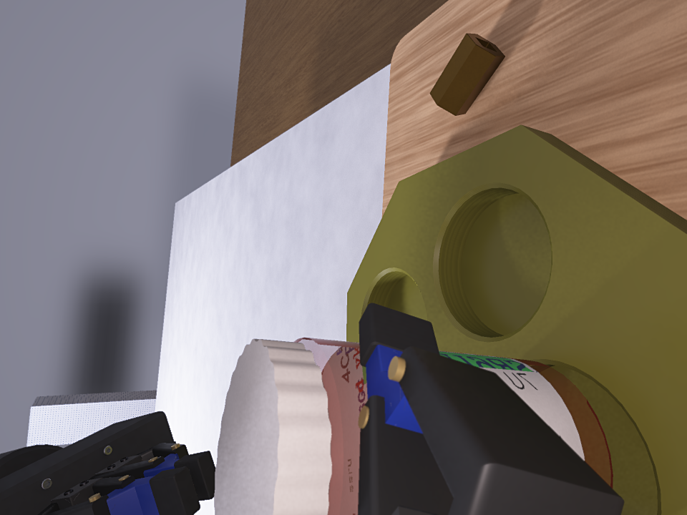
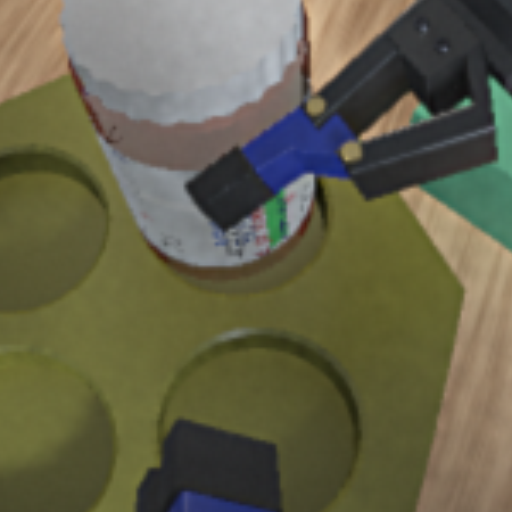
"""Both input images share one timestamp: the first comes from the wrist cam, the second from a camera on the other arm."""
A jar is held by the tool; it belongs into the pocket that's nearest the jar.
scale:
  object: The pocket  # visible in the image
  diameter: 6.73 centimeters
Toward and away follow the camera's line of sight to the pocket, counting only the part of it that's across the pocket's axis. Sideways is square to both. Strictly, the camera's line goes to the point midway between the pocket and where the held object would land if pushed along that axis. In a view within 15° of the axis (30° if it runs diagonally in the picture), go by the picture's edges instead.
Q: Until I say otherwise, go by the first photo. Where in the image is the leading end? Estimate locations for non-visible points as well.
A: (530, 450)
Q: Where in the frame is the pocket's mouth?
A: (553, 460)
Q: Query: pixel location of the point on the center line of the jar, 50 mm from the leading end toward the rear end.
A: (416, 452)
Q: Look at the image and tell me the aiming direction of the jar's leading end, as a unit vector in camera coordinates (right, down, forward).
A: [0.89, 0.18, 0.42]
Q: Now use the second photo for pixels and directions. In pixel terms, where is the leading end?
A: (224, 201)
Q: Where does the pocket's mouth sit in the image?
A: (236, 207)
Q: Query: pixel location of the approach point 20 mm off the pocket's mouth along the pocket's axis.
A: (237, 179)
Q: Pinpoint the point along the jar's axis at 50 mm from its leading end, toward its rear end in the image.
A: (206, 122)
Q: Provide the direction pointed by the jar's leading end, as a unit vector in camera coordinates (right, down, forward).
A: [0.13, 0.47, 0.87]
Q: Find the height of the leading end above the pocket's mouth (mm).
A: 8 mm
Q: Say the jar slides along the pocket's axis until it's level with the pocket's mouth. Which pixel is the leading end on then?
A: (225, 211)
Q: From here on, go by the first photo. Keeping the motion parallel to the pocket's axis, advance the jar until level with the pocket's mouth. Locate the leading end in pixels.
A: (545, 447)
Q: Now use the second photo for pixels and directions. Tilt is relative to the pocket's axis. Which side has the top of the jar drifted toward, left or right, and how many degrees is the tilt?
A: Left, 6°
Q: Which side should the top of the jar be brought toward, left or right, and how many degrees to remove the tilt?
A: Right, 6°
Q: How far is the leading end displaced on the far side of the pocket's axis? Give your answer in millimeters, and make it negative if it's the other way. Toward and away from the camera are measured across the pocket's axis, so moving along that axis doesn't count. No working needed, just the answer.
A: -2
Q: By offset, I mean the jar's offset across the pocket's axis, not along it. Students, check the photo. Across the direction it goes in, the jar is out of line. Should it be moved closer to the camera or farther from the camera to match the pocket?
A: Farther
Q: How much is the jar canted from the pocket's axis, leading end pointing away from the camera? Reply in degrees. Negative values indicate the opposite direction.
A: 0
